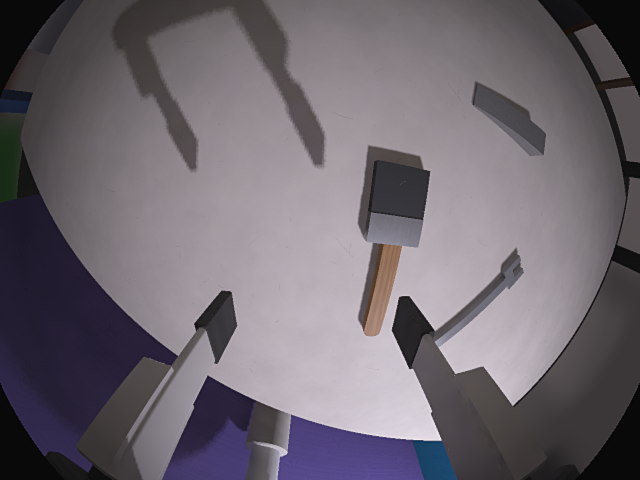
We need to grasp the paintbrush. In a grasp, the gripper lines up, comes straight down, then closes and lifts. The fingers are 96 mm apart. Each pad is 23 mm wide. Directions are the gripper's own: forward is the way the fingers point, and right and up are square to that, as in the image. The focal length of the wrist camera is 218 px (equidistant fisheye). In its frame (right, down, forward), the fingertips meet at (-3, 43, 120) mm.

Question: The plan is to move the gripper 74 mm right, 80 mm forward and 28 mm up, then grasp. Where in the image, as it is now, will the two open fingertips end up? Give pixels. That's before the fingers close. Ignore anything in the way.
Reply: (347, 236) and (441, 240)

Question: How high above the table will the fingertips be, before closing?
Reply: 7 mm

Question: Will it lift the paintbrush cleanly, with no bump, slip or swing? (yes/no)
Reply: yes
